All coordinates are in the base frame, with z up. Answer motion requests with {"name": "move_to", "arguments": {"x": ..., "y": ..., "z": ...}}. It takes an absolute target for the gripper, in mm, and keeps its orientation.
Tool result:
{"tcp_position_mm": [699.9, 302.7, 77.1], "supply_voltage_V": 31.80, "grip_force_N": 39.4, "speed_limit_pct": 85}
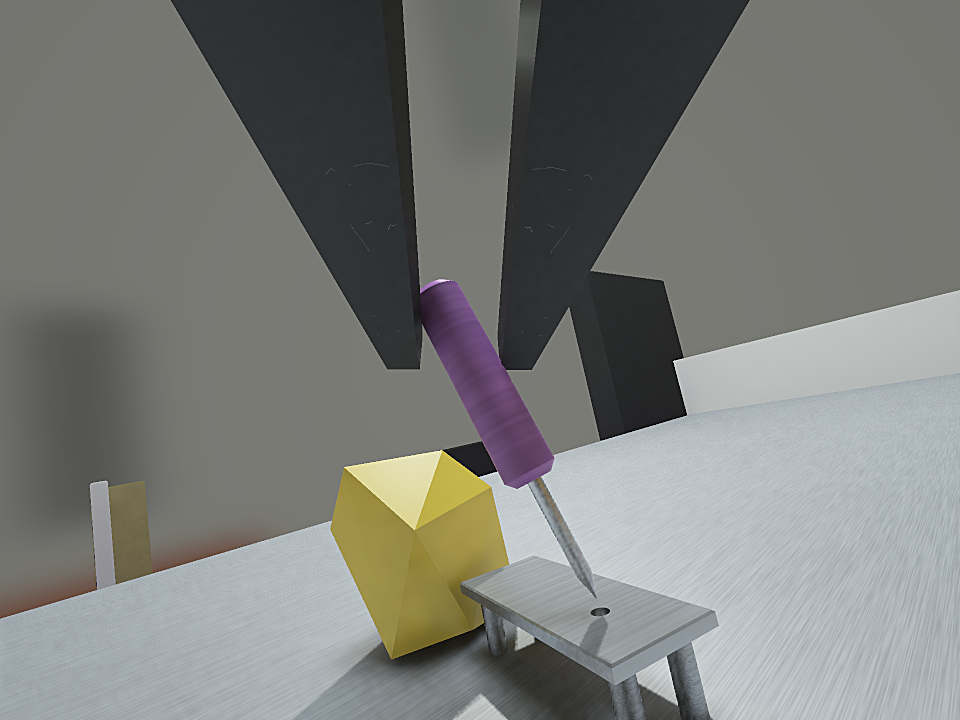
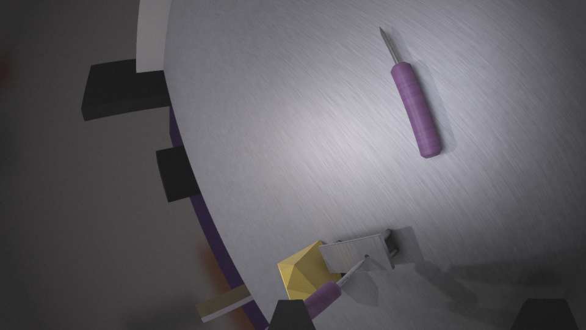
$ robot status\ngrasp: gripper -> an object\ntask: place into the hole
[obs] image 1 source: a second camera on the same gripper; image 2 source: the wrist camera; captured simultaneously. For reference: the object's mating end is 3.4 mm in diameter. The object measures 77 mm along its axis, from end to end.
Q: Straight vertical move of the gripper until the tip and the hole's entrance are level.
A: {"name": "move_to", "arguments": {"x": 699.9, "y": 302.7, "z": 74.3}}
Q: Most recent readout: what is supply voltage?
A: 31.80 V
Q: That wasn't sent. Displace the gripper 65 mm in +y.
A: {"name": "move_to", "arguments": {"x": 699.9, "y": 367.7, "z": 77.1}}
